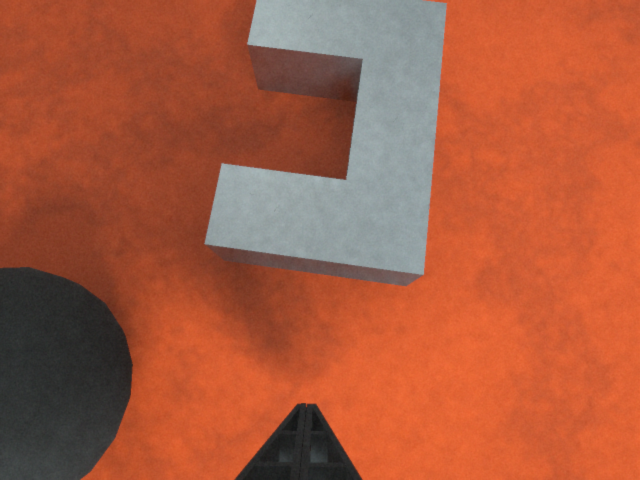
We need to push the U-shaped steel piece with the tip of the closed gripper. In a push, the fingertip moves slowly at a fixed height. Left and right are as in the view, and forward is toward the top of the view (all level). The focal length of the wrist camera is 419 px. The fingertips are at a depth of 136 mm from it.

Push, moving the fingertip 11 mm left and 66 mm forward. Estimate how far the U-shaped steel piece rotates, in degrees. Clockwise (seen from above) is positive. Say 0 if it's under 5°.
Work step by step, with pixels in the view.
The push goes from [306, 416] to [276, 220].
In the view, it goes mostly up.
The center of mass is at [347, 135]. Projected to the push's height, it's at [348, 129].
The push's line passes left of the center of mass.
Pushing up, left of the center of mass, turns it clockwise.
Answer: 8
